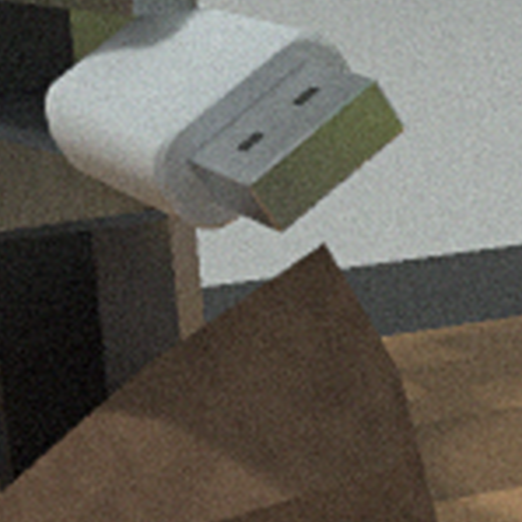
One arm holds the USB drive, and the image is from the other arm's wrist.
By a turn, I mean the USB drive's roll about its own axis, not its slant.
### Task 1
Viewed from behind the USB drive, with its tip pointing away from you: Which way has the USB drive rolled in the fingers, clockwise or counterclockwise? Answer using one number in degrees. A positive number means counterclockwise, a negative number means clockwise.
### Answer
-32
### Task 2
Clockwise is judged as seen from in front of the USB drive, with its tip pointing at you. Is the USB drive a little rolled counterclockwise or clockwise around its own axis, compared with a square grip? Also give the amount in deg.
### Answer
counterclockwise, 32°
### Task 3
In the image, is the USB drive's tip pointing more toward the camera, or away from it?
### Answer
toward
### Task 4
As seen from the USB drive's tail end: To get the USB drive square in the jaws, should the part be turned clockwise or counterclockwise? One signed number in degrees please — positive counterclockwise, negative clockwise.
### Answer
32
